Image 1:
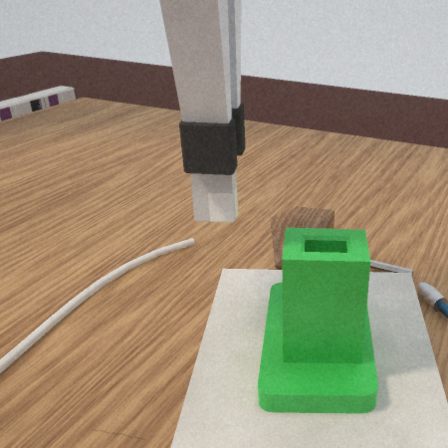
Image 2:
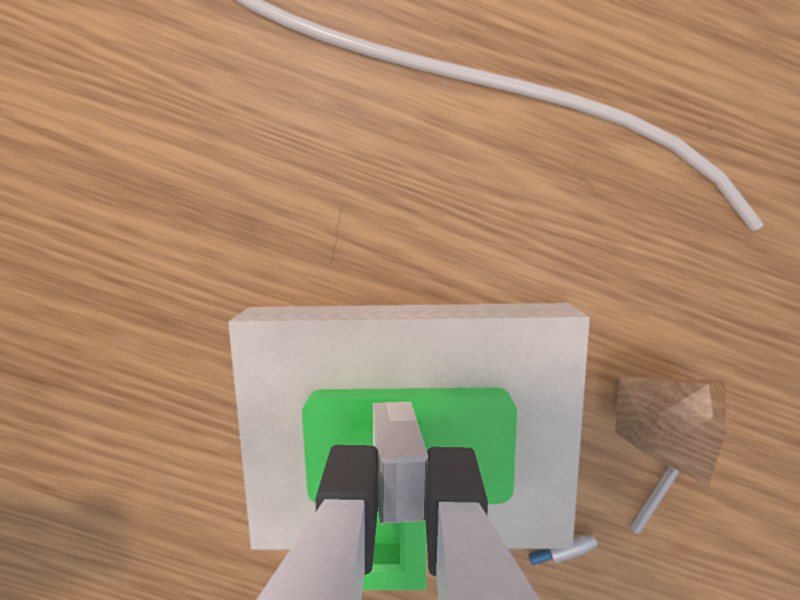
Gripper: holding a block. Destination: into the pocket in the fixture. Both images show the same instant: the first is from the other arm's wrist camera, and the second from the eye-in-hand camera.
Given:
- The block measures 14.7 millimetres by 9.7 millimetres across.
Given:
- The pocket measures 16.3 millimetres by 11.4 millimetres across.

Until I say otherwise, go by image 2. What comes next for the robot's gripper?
Tilt the block's back end 7° left, pivoting on its leading end. Move the block 0.7 mm left and 41.8 mm to the far side. Then guide it straight in.
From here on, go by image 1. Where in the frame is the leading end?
(216, 218)
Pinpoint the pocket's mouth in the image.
(326, 243)
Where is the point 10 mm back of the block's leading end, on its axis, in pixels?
(215, 192)
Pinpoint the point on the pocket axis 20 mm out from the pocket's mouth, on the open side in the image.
(327, 194)
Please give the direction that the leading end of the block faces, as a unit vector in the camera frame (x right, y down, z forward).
[-0.03, 0.91, 0.42]
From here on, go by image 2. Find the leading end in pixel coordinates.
(391, 427)
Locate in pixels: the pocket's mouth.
(380, 544)
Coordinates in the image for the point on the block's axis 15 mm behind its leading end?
(397, 458)
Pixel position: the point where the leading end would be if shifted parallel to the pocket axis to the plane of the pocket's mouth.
(392, 415)
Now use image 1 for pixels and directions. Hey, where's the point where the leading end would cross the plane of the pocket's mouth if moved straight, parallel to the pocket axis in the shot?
(218, 235)
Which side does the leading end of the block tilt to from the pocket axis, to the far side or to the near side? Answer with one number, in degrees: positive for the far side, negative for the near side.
-7
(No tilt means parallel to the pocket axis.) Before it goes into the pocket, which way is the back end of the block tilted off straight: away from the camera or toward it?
The back end is tilted 7° away from the camera.
